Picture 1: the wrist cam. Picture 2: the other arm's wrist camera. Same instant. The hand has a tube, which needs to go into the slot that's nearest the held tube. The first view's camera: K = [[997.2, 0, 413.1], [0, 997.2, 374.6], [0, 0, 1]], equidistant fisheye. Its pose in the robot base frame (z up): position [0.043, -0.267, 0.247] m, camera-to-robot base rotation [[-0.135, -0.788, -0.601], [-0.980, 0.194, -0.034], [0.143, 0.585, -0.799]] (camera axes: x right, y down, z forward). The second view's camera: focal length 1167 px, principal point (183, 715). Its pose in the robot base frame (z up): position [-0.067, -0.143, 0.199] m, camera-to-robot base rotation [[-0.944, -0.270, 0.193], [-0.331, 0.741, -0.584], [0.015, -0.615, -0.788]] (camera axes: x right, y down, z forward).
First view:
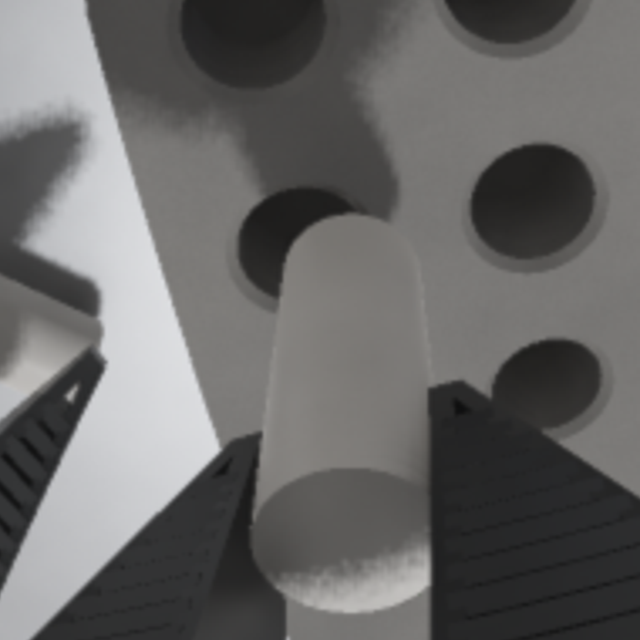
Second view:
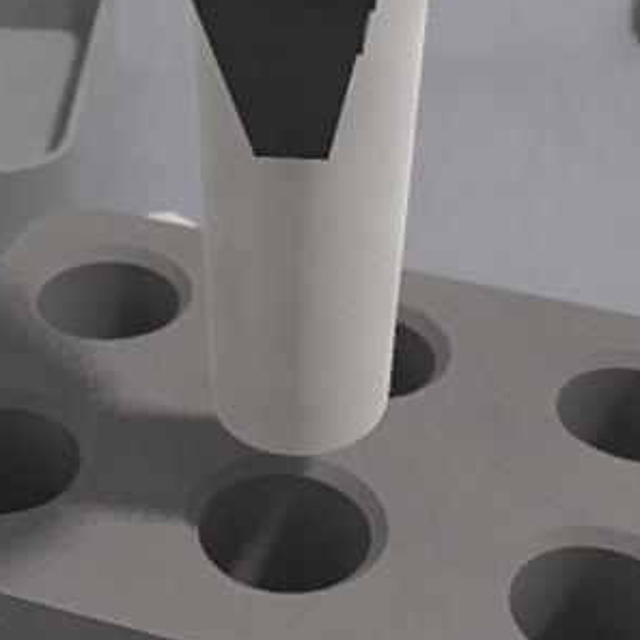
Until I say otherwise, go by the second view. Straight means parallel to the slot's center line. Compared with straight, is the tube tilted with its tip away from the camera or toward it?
It's tilted with its tip away from the camera.

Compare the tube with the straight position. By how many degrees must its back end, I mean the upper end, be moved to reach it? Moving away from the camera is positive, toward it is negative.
+4°

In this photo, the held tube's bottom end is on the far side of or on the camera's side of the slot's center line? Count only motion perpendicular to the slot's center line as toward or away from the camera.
Far side

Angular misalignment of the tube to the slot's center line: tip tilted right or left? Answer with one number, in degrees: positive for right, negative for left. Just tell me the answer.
4

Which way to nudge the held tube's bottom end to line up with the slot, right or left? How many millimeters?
0 mm
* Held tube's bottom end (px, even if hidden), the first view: (352, 273)
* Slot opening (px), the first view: (302, 252)
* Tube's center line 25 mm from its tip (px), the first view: (351, 355)
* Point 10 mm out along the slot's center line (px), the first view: (305, 280)
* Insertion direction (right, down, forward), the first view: [-0.14, -0.58, 0.80]
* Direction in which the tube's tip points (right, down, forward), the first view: [-0.05, -0.56, 0.83]
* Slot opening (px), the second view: (285, 520)
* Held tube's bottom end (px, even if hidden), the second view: (299, 400)
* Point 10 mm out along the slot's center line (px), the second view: (292, 461)
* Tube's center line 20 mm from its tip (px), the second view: (302, 263)
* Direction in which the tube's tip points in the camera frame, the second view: [0.07, 0.56, 0.83]
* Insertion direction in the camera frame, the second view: [-0.01, 0.61, 0.79]
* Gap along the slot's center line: 13 mm
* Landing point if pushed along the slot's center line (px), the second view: (290, 480)
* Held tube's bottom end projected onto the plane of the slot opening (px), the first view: (345, 235)
